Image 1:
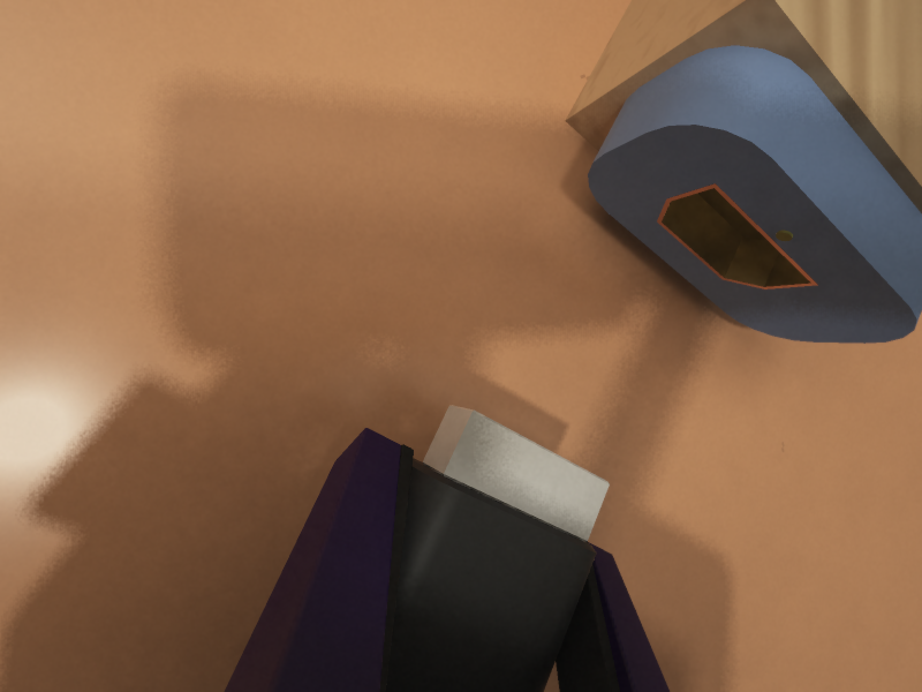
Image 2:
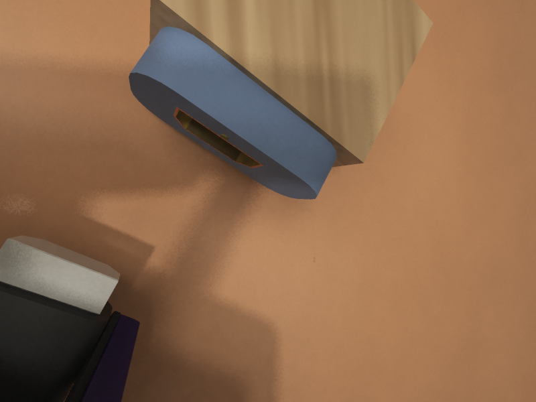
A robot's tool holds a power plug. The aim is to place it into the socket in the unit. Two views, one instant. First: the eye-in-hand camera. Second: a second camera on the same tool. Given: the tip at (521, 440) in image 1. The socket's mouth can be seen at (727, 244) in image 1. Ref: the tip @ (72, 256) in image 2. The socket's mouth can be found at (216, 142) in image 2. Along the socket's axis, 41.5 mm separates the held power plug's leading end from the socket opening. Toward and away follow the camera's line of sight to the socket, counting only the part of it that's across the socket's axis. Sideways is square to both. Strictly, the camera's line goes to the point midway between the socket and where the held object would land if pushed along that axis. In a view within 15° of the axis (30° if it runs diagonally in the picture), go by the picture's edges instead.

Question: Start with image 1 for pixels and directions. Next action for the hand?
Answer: Tilt the power plug's rear end 3° left, pivoting on its tip. Move the power plug 13.9 mm right and 5.6 mm to the far side. Then push it straight in.
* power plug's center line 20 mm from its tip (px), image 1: (459, 583)
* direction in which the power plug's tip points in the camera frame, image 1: [0.42, -0.88, 0.21]
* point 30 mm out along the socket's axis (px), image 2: (155, 243)
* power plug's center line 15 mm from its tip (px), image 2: (35, 317)
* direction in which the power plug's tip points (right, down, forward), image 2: [0.42, -0.88, 0.21]
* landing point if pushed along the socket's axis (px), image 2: (165, 112)
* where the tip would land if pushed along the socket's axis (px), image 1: (645, 194)

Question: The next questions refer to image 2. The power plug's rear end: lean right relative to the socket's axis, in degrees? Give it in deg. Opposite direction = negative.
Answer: +2
